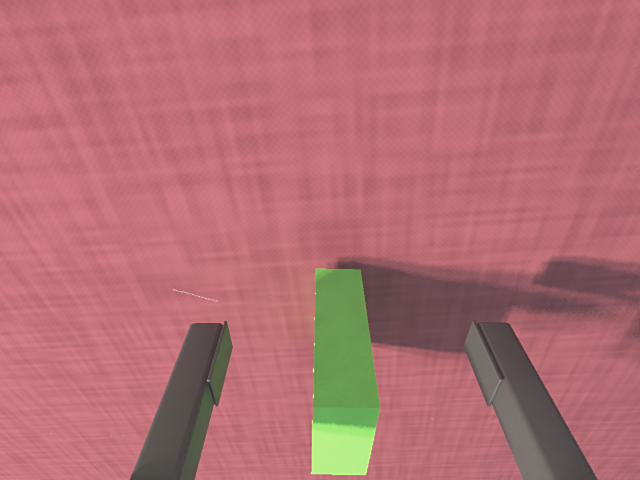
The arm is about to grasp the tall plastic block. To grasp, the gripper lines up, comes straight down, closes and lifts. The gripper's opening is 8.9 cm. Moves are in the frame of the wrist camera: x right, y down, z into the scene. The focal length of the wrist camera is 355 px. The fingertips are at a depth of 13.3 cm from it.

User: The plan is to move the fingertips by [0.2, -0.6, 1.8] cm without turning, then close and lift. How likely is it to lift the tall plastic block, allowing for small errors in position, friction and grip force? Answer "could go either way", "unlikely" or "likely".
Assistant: could go either way

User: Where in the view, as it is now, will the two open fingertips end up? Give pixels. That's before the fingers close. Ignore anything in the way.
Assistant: [244, 308] and [453, 307]

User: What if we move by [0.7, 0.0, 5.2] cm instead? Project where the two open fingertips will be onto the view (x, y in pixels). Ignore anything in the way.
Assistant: [269, 307] and [440, 307]

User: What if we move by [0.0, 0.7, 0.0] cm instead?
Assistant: [230, 353] and [467, 352]

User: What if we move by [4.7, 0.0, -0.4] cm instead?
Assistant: [355, 336] and [599, 336]
